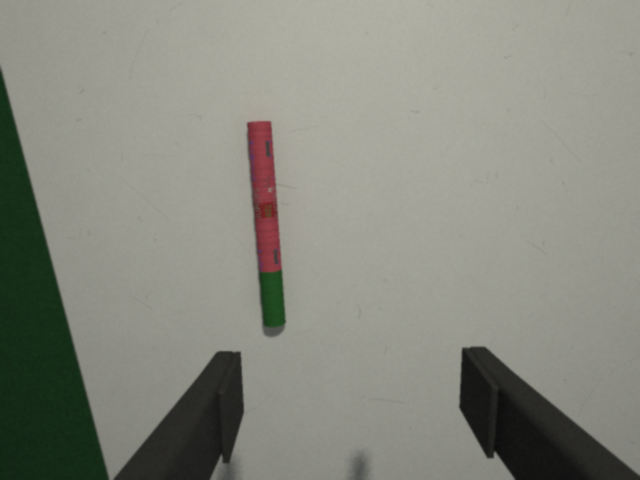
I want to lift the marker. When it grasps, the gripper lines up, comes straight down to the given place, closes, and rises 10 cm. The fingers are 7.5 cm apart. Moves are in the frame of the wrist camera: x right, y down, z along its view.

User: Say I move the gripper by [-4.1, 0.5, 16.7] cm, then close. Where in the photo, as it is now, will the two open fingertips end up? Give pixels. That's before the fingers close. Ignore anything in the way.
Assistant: [227, 314] and [330, 312]

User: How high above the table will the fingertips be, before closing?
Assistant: 0.3 cm

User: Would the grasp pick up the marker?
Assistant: Yes

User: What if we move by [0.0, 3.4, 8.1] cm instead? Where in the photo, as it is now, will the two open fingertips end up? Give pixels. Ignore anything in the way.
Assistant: [269, 396] and [411, 393]

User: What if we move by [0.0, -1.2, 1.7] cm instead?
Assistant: [250, 337] and [446, 333]
